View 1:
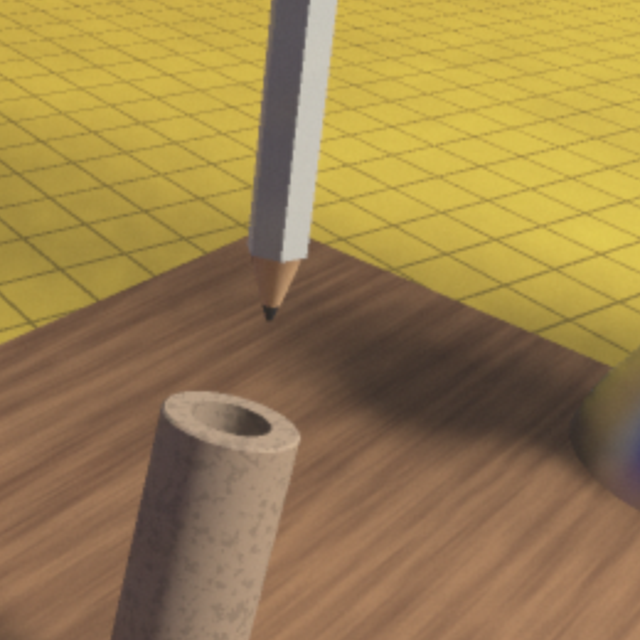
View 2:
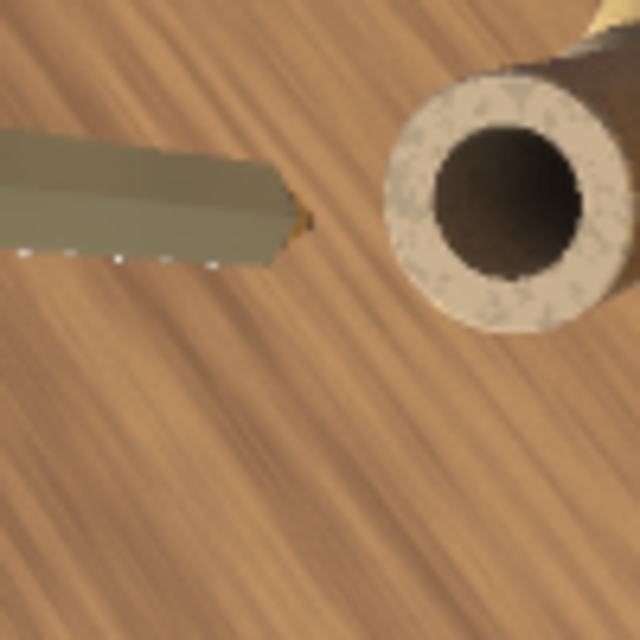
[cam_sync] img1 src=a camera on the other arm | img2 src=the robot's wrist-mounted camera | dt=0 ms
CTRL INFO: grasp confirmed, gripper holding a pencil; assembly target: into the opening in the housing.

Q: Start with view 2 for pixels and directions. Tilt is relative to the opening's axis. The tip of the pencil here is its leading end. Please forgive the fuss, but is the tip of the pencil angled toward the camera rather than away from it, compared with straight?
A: Yes

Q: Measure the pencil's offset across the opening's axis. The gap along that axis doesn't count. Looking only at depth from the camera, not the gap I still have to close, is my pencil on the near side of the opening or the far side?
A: It's on the far side.

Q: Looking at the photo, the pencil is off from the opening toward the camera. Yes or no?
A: No

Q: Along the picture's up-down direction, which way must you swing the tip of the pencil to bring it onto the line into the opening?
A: Upward

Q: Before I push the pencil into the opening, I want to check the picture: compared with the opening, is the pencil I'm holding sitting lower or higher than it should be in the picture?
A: higher
